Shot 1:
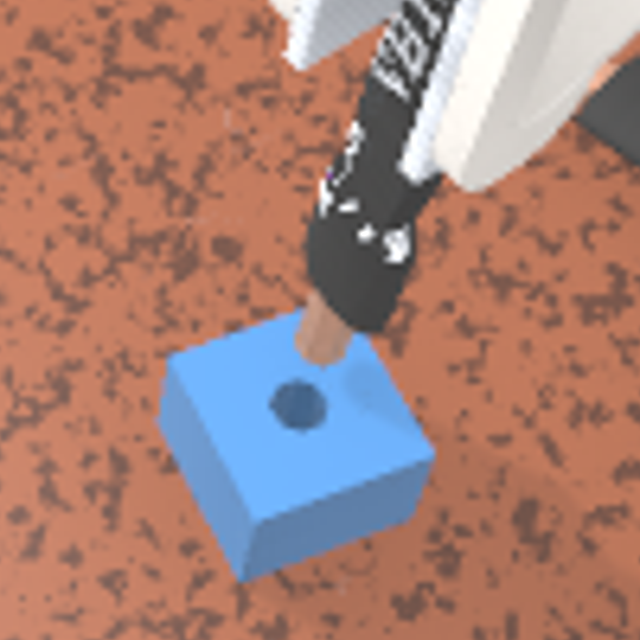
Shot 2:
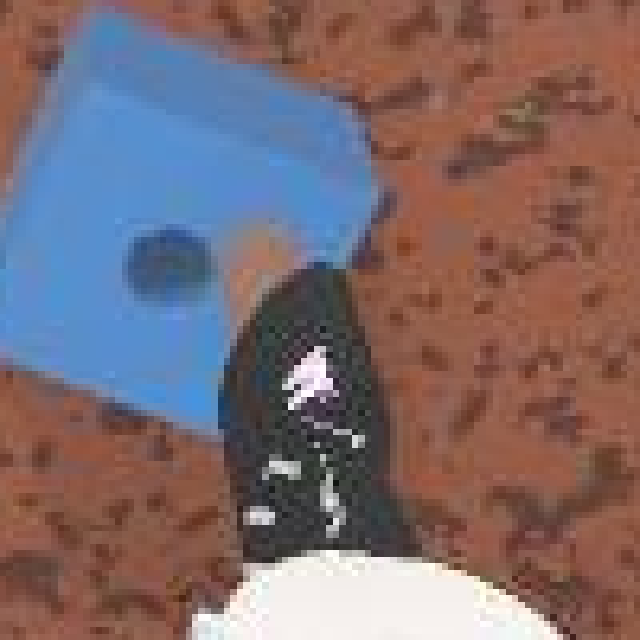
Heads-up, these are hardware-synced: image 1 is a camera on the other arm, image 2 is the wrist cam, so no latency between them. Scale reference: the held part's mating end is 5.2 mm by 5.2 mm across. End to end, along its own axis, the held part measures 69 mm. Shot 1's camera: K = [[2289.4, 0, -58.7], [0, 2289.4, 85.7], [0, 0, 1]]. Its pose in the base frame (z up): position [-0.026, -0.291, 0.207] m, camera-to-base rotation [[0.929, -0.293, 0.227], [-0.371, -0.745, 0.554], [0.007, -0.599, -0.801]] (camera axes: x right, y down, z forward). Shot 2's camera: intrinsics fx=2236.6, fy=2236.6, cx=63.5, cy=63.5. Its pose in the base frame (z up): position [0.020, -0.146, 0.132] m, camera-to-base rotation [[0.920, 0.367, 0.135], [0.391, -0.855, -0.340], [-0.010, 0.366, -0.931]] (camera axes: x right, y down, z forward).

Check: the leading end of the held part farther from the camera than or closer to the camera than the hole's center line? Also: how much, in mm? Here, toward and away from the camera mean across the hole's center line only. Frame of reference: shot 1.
farther, 5.7 mm
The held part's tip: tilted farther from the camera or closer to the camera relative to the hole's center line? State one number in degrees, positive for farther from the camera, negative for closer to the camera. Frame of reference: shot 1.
-1
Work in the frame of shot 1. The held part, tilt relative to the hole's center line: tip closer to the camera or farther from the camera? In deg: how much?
closer, 1°
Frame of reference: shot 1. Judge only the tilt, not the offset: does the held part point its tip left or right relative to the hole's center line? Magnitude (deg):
left, 3°
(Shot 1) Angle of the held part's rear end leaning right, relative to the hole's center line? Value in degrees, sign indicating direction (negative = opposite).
3
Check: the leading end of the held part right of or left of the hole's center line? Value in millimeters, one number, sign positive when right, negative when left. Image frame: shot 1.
0.3
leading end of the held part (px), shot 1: (320, 344)
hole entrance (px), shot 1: (300, 405)
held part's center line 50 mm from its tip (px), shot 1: (443, 33)
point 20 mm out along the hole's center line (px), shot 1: (329, 299)
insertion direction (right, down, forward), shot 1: [-0.01, 0.60, 0.80]
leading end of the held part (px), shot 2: (259, 258)
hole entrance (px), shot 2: (170, 271)
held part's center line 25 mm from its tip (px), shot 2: (318, 498)
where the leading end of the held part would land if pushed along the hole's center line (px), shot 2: (256, 238)
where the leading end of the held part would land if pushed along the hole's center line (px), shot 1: (316, 358)
